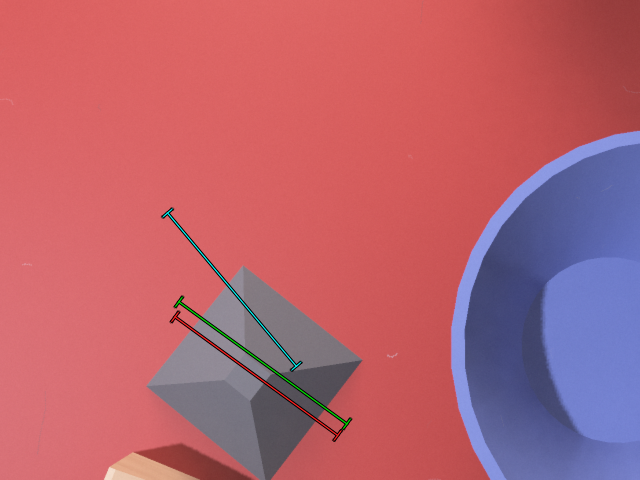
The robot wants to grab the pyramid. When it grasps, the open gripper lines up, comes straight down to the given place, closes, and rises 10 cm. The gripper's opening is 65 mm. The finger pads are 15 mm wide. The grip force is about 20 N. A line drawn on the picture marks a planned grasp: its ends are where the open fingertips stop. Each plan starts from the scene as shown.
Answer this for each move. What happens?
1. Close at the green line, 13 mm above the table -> It slips out of the fingers as they lift.
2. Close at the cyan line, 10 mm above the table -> A finger hits the pyramid on the way in.
